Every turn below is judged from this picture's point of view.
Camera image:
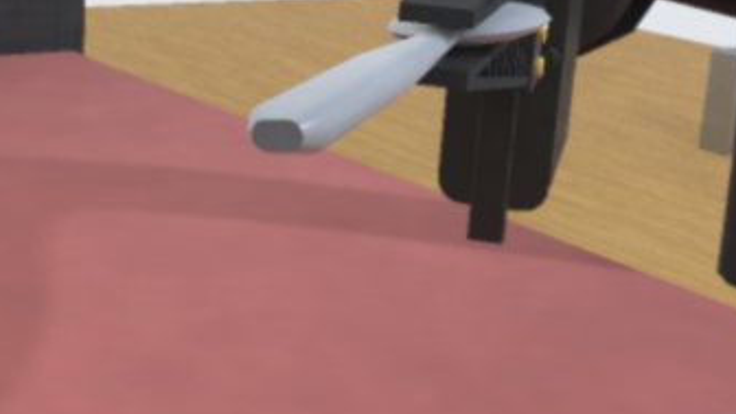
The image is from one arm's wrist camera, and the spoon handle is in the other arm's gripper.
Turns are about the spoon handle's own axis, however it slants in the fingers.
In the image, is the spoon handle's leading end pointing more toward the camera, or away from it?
Toward
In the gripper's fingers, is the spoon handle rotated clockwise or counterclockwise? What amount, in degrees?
7.4 degrees counterclockwise
